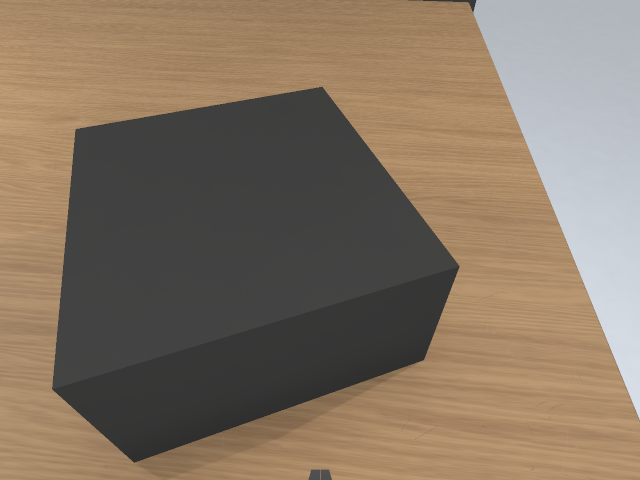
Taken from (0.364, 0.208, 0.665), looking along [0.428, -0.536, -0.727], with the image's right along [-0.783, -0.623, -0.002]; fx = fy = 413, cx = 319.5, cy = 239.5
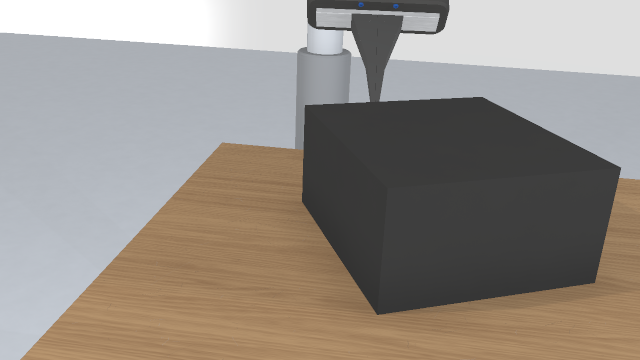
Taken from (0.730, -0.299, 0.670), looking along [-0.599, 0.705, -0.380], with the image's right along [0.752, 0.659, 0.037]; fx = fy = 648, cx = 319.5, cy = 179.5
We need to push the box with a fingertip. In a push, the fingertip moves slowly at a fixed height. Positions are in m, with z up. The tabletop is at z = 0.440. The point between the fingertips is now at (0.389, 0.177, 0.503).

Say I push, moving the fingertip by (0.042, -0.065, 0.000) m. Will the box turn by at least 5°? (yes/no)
yes

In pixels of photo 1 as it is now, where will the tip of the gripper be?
(335, 296)

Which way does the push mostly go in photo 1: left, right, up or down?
up

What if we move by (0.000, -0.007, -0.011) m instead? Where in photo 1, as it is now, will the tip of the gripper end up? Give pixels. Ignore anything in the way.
(331, 468)
